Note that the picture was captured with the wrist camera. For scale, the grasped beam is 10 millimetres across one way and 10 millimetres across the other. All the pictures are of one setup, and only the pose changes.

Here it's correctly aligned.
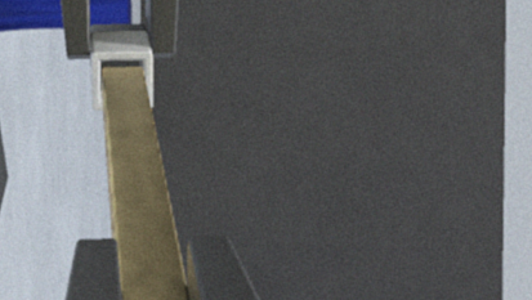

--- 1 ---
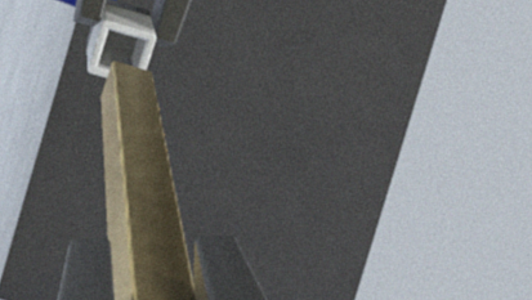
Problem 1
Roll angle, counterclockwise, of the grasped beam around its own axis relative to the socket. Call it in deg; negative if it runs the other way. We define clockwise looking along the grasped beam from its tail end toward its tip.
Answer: 0
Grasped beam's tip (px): (126,85)
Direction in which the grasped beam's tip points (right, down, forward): [0.00, -0.34, 0.94]
